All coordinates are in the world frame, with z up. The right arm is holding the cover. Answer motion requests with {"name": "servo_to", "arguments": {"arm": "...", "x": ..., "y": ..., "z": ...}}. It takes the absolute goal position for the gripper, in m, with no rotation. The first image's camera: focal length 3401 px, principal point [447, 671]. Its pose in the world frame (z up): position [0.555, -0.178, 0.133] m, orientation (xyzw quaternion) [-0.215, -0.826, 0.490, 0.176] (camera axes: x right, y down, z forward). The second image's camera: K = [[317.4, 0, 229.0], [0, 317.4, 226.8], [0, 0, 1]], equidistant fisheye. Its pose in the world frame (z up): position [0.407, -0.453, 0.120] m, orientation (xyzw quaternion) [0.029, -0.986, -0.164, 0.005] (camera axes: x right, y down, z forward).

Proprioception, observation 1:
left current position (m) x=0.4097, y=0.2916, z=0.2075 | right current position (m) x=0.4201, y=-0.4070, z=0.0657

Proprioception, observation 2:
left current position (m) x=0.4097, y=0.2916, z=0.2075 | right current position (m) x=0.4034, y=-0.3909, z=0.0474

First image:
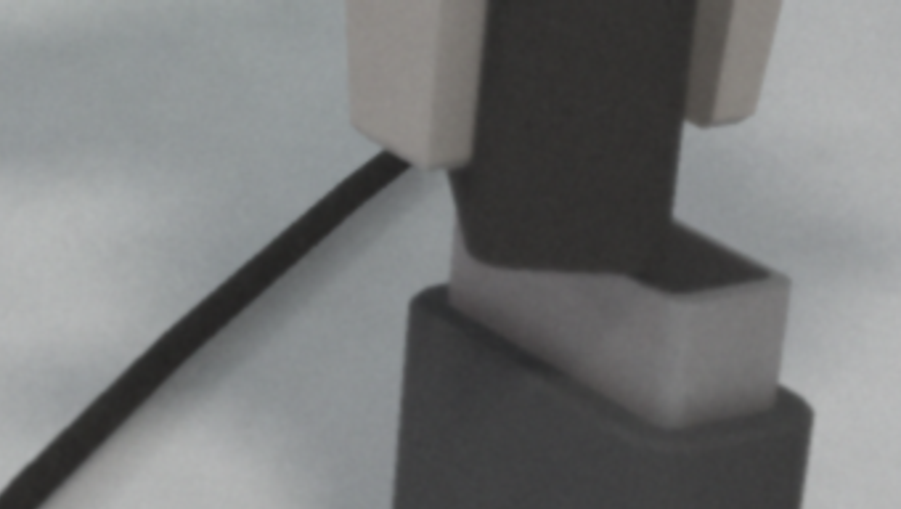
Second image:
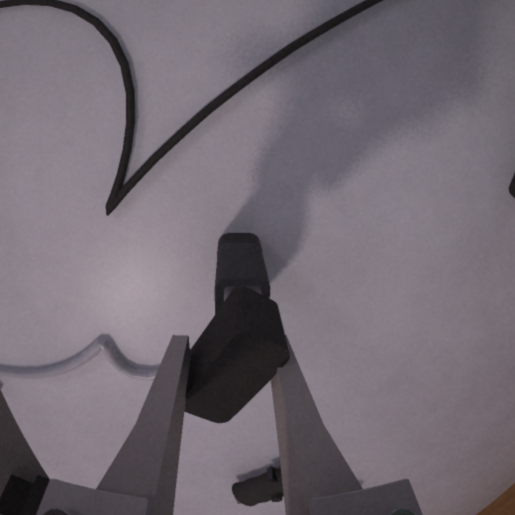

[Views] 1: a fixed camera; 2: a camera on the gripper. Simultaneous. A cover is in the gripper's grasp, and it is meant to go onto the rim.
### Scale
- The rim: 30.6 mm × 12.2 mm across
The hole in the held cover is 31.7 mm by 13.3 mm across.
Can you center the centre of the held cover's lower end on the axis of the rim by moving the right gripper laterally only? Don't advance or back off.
{"name": "servo_to", "arguments": {"arm": "right", "x": 0.3992, "y": -0.3863, "z": 0.0474}}

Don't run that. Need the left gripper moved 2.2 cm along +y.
{"name": "servo_to", "arguments": {"arm": "left", "x": 0.4097, "y": 0.3136, "z": 0.2075}}
